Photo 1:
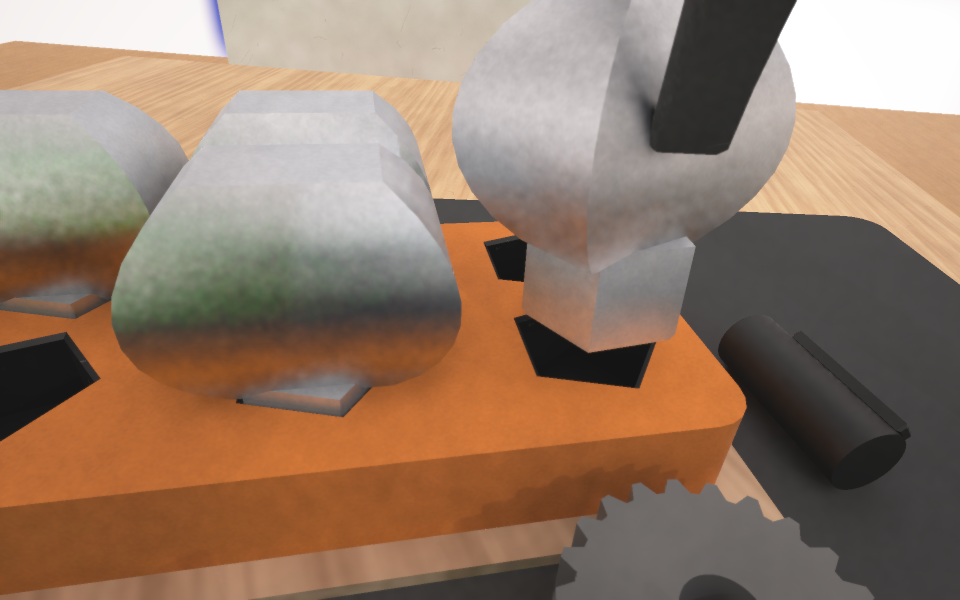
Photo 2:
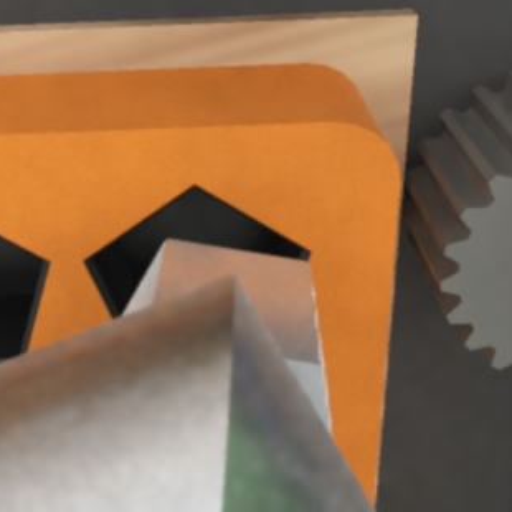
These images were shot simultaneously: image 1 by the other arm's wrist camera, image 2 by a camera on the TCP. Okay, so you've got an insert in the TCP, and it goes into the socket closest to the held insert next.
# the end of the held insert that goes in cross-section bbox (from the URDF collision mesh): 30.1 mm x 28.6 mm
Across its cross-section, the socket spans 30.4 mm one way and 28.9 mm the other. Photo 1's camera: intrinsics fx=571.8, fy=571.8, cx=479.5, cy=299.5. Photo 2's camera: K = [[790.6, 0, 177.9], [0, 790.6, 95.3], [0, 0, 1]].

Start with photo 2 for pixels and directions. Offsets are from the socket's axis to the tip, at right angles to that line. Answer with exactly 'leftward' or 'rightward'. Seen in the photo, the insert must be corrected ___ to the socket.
leftward
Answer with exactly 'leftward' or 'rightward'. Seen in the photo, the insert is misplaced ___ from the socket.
rightward
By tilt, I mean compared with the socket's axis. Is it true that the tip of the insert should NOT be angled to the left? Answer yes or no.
no
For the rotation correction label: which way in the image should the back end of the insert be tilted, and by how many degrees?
Right, 6°
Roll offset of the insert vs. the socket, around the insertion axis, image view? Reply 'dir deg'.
ccw 26
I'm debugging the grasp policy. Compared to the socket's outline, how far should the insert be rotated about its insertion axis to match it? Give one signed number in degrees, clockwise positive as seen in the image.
26°
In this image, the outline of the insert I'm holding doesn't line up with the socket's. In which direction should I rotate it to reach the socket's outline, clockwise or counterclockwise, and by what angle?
Clockwise, 26°.
